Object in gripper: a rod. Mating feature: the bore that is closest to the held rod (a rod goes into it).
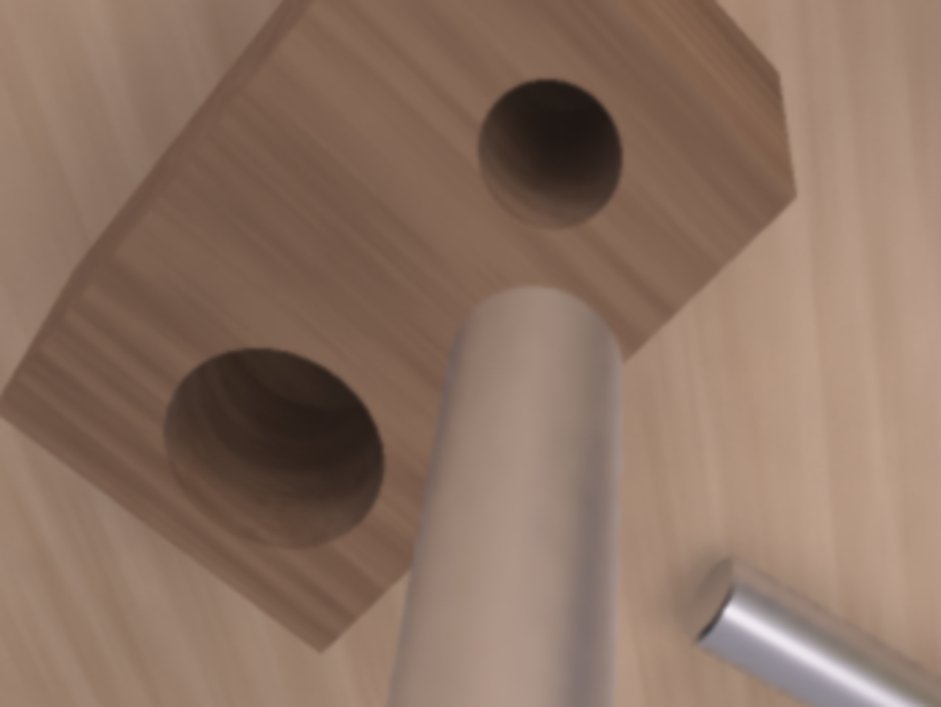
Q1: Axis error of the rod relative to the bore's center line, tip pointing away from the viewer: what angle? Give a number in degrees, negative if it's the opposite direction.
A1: -1

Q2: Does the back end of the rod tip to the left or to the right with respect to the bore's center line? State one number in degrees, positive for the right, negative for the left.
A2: 0
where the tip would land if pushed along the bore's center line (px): (560, 157)
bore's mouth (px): (550, 156)
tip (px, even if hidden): (536, 367)
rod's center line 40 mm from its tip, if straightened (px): (509, 604)
